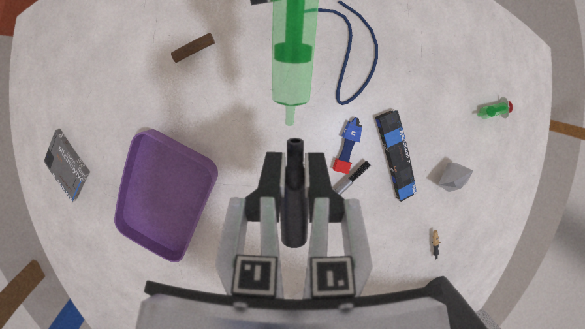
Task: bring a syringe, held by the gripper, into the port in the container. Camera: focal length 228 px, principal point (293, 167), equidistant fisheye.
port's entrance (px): (295, 140)
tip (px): (289, 123)
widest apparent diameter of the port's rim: 10 px
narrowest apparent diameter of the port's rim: 4 px
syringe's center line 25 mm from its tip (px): (291, 80)
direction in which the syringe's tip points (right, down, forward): [-0.05, 0.73, 0.68]
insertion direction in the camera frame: [-0.01, 0.86, 0.51]
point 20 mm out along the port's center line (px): (295, 105)
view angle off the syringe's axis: 57.8°
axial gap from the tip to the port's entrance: 9 mm
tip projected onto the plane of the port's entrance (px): (289, 139)
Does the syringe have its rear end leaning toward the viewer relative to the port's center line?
yes
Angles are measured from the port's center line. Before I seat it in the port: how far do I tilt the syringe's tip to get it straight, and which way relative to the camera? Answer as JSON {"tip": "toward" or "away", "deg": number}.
{"tip": "toward", "deg": 12.8}
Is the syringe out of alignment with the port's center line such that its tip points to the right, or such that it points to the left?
left
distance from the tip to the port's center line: 3 mm
